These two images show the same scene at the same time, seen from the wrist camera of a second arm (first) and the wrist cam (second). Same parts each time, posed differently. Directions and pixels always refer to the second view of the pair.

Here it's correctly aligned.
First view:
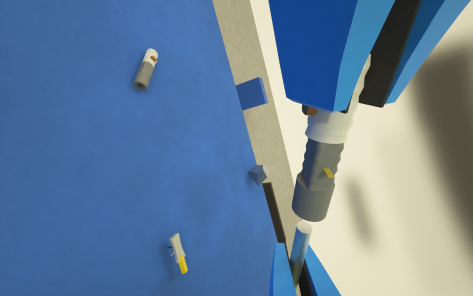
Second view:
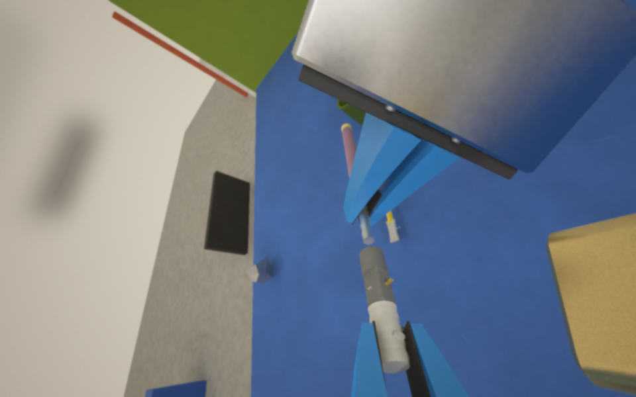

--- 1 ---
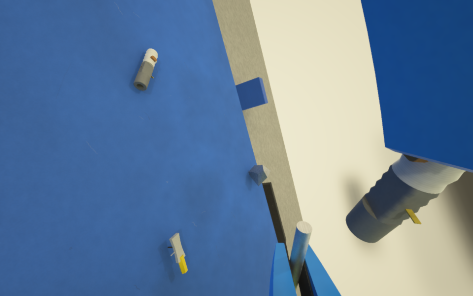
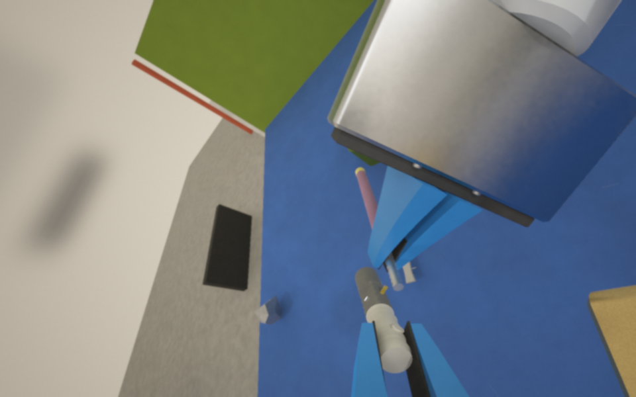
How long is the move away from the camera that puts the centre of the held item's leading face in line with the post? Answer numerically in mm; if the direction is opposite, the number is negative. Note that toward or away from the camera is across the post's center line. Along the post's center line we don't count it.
13.0
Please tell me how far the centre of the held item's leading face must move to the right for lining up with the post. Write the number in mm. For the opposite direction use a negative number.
13.4
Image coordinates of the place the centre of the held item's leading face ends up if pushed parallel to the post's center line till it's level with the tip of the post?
[365, 274]
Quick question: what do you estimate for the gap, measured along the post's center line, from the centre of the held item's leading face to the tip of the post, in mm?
1.4

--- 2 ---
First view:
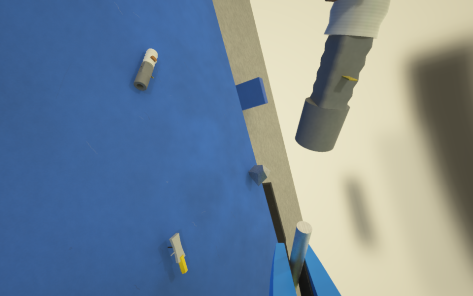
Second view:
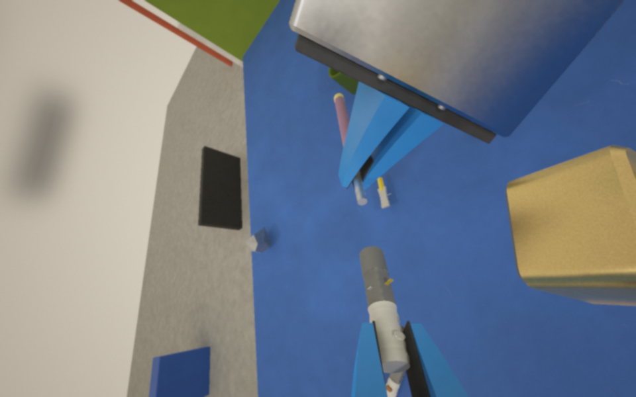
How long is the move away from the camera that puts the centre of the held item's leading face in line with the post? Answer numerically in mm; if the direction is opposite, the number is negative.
-3.4
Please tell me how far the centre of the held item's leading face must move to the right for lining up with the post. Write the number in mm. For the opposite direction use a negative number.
1.2
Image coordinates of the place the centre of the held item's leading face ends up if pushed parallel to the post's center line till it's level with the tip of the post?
[361, 206]
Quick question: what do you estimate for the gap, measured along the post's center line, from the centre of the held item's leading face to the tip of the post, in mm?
30.2
